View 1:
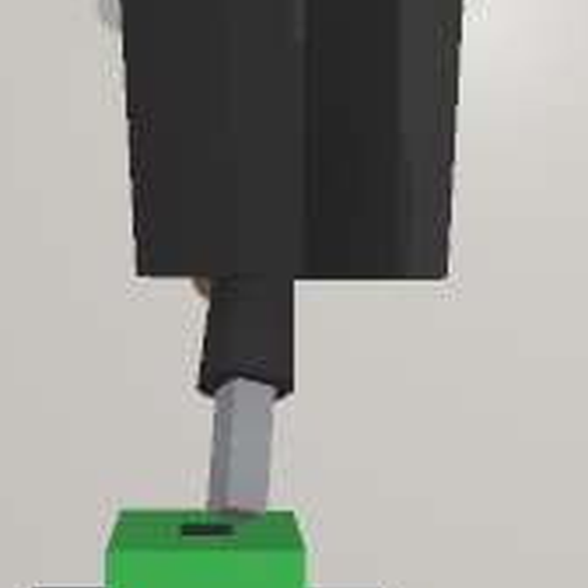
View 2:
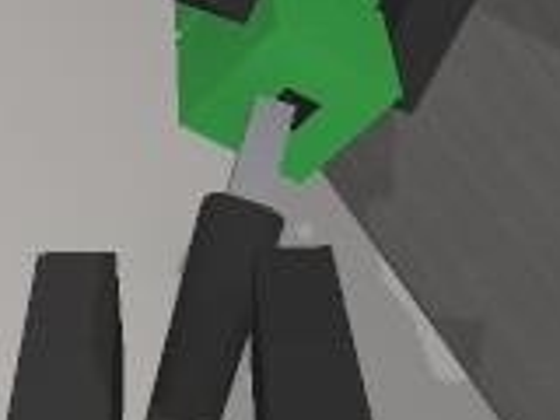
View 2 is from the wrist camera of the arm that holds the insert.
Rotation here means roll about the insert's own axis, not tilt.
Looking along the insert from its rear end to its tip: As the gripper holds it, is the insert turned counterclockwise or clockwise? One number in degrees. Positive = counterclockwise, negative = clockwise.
-9
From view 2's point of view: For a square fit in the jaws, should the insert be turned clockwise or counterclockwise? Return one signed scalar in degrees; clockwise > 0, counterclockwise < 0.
-9
